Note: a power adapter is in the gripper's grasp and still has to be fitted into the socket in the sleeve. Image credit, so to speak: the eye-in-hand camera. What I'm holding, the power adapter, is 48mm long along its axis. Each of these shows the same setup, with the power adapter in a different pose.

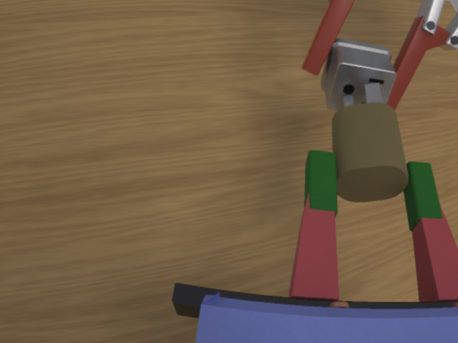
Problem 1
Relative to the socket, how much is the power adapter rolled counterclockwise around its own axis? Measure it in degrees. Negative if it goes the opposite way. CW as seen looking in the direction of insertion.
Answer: +22

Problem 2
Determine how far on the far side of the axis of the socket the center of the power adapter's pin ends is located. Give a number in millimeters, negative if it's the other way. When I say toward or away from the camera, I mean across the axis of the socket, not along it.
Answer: +2.0

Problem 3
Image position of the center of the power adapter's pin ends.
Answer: [361, 96]

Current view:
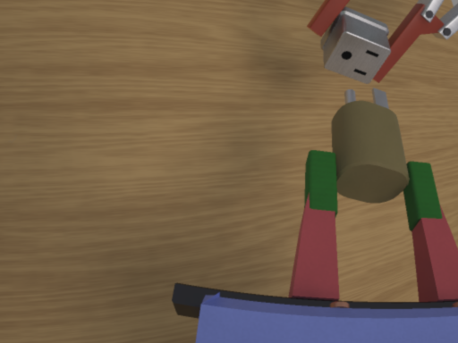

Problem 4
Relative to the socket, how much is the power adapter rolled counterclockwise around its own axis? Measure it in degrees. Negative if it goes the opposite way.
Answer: 0

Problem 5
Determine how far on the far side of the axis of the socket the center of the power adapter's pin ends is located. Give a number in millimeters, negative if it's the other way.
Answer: -0.1

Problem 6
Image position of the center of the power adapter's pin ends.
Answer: [361, 96]

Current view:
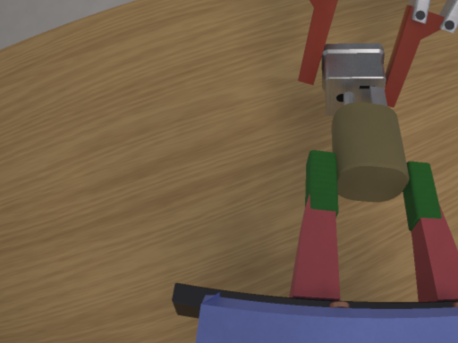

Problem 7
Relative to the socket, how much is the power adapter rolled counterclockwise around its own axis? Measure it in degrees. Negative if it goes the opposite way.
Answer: -12

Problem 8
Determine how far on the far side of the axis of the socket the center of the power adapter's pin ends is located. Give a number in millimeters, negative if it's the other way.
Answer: -2.9

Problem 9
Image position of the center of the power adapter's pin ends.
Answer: [361, 96]

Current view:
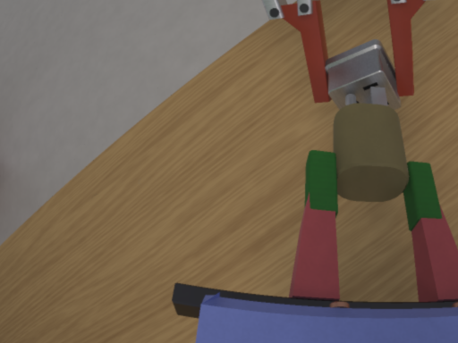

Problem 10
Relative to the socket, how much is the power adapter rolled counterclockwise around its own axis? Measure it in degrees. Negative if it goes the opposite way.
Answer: -33

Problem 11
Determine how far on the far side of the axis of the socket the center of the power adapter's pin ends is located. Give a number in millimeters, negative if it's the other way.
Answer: -2.4

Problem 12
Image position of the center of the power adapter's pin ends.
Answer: [363, 98]

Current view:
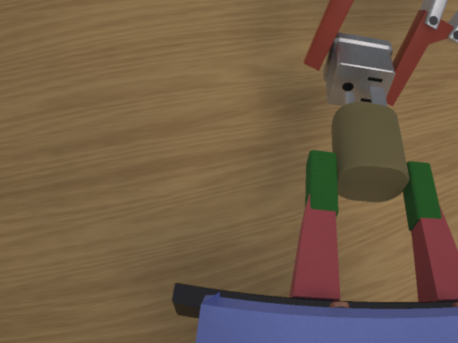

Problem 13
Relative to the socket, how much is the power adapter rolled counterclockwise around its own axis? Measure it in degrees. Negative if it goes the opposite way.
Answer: 0

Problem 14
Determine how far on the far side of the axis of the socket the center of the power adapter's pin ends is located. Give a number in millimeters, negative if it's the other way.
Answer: 0.0

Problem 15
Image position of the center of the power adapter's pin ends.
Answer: [361, 96]

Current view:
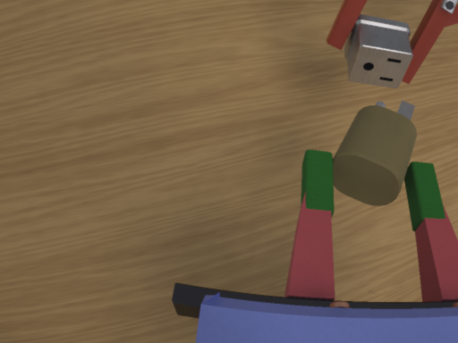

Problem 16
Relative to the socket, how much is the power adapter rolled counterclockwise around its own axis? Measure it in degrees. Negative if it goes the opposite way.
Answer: 0

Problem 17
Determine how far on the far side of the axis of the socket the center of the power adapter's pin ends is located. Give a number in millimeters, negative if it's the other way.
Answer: +3.6

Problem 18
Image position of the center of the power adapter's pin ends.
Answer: [392, 110]
